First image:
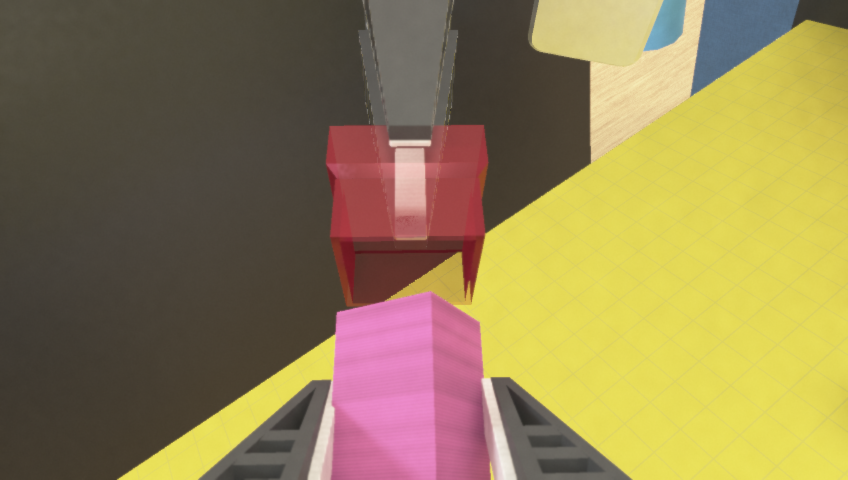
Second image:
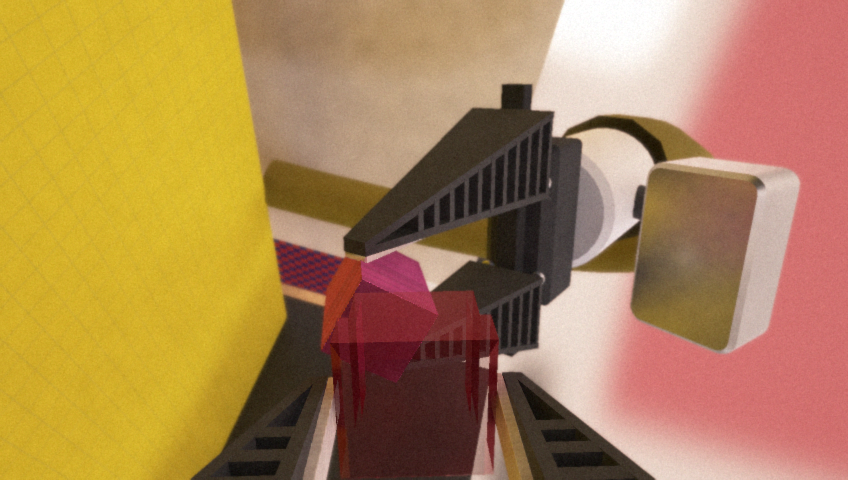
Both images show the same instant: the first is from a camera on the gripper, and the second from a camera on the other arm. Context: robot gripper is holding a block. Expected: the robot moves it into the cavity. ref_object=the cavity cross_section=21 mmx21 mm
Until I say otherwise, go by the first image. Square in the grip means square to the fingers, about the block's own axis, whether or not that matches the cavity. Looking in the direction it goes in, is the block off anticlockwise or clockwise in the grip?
anticlockwise
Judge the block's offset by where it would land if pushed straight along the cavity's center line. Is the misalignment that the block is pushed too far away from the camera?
Yes
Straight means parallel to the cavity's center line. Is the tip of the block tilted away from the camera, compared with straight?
No
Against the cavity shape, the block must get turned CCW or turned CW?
CW
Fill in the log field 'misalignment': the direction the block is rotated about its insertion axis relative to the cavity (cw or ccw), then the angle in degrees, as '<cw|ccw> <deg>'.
ccw 31
